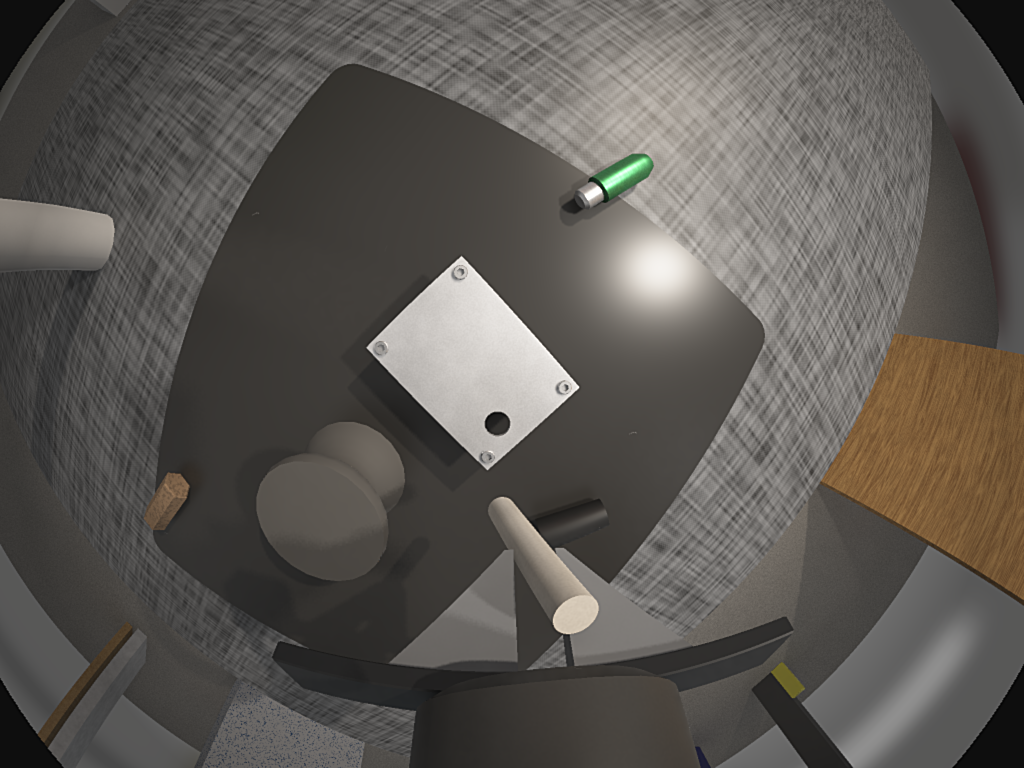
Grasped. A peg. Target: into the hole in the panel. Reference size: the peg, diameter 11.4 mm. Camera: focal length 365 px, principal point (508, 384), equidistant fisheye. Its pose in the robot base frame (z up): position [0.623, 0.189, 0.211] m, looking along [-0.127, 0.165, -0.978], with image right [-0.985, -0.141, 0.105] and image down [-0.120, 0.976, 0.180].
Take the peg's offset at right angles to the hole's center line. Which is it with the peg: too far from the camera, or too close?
Too far from the camera, 25.8 mm.
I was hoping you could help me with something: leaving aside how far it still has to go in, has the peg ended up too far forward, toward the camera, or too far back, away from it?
back
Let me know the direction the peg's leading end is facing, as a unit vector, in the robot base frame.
[0.11, 0.18, -0.98]
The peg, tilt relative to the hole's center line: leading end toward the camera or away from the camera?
Away
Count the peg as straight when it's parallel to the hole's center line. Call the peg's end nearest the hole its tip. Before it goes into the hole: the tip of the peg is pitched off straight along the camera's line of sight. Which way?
Away from the lens
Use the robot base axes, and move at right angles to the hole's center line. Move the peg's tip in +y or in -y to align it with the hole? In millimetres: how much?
26.5 mm -y
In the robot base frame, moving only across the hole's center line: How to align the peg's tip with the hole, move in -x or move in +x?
+x
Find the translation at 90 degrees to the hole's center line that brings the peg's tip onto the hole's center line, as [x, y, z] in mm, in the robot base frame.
[2.4, -26.5, 0.0]
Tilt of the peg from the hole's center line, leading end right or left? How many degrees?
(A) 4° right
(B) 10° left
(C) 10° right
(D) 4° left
B
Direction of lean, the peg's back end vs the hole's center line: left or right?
Right
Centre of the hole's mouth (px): (497, 424)
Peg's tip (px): (501, 509)
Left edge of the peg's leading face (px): (488, 513)
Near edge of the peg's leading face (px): (498, 497)
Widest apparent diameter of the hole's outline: 26 px
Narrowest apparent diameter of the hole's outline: 25 px
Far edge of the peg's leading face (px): (504, 521)
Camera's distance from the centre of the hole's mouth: 17.8 cm
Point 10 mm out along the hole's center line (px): (499, 430)
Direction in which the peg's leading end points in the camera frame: [-0.24, -0.01, 0.97]
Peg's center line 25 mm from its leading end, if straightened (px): (507, 544)
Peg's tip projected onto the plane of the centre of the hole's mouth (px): (495, 473)
